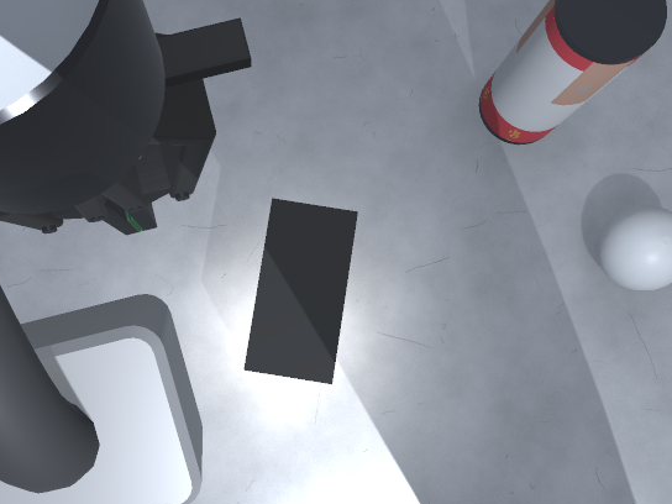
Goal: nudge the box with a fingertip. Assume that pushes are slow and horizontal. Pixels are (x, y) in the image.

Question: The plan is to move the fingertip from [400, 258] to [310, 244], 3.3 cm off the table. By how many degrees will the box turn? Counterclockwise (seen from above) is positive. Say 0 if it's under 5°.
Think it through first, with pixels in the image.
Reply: In the image, it goes mostly left.
The center of mass is at [298, 297].
The push's line passes above the center of mass.
Pushing left, above the center of mass, turns it counterclockwise.
Answer: 46
